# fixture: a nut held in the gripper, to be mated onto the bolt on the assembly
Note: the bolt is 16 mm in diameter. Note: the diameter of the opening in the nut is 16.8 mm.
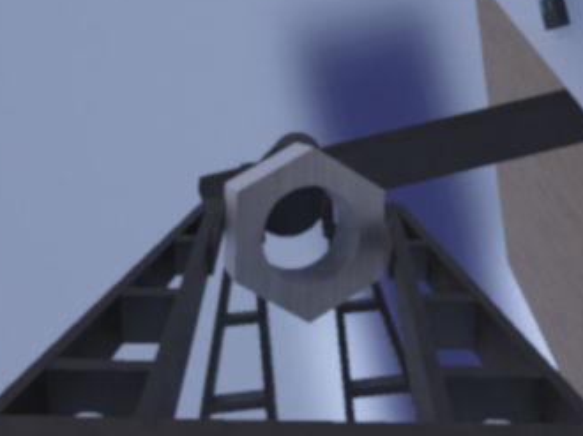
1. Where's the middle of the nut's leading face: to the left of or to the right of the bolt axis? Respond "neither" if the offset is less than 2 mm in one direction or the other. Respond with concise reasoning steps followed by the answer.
Leading end at [293, 222], bolt at [286, 198]
Gap along the axis ≈ 7.1 mm
Pushed straight on, it lands at [294, 217]
Its miss has a component of 7.8 px to the right
Scale that way ≈ 5.16 px/mm
Offset = 7.8 / 5.16 = 1.5 mm
Answer: neither
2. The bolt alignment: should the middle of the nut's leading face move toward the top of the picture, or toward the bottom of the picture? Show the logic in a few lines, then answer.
Leading end at [293, 222], bolt at [286, 198]
Gap along the axis ≈ 7.1 mm
Pushed straight on, it lands at [294, 217]
Its miss has a component of 19.2 px toward the bottom of the picture
Scale that way ≈ 5.18 px/mm
Offset = 19.2 / 5.18 = 3.7 mm
Answer: up
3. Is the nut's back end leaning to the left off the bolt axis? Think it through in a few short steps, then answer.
Leading end at [293, 222]
10 mm back along its center line: [306, 231]
If it were straight, that would be at [292, 231]
The difference has a component of 14.1 px to the right
At about 5.81 px/mm, that's 14.1 / 5.81 = 2.4 mm
Its back end leans asin(2.4 / 10) = 14° that way, so its leading end points to the left
Answer: no
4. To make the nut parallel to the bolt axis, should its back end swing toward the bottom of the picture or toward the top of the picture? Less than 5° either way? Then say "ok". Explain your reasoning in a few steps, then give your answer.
Leading end at [293, 222]
10 mm back along its center line: [306, 231]
If it were straight, that would be at [292, 231]
The difference has a component of 0.8 px toward the bottom of the picture
At about 5.83 px/mm, that's 0.8 / 5.83 = 0.1 mm
Its back end leans asin(0.1 / 10) = 1° that way, so its leading end points toward the top of the picture
Answer: ok
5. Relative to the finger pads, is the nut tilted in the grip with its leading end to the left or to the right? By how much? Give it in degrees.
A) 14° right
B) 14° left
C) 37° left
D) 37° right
B
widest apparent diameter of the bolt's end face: 75 px
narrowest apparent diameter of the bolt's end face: 74 px
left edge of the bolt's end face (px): [249, 198]
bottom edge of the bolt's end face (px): [286, 235]
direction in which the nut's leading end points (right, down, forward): [-0.26, 0.02, 0.97]
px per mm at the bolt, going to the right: 5.2
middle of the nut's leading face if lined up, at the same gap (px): [285, 202]
